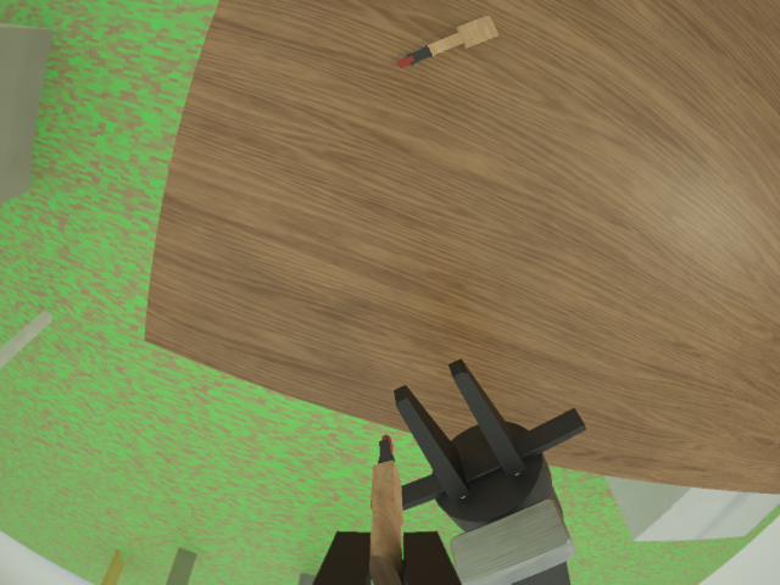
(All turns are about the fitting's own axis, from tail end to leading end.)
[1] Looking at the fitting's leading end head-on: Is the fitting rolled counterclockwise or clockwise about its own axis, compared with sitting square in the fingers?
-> clockwise
